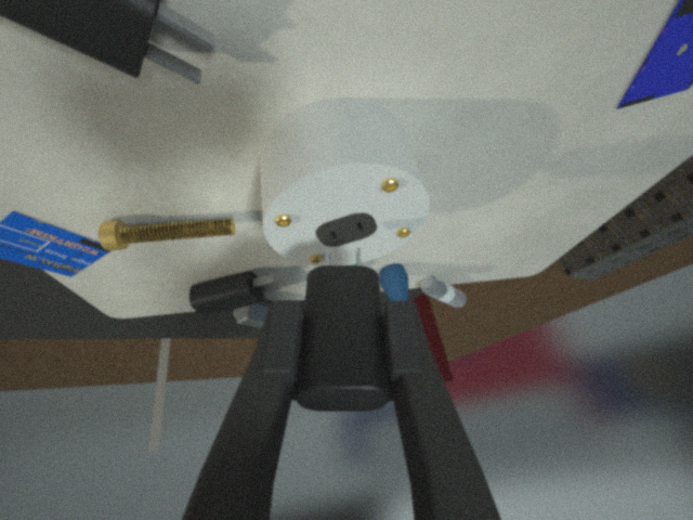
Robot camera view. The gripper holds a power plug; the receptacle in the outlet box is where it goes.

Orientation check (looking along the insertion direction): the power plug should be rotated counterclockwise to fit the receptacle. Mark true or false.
True
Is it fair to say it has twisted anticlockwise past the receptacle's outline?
No
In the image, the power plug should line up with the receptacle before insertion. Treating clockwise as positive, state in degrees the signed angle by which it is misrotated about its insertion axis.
+19°
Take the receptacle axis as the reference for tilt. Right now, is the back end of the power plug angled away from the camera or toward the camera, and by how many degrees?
Toward the camera, 13 degrees
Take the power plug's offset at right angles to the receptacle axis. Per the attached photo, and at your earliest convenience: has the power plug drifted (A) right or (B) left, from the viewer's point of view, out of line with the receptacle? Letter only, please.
B
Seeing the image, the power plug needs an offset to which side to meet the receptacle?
The right
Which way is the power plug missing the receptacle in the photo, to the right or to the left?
It's missing it to the left.
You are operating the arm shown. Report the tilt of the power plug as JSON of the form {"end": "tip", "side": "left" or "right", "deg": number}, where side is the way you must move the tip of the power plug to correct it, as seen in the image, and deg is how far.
{"end": "tip", "side": "left", "deg": 8}
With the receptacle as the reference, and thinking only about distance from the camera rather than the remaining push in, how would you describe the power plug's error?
Closer to the camera than the target
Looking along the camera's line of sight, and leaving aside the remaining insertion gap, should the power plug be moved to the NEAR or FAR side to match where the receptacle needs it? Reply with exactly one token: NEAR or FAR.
FAR
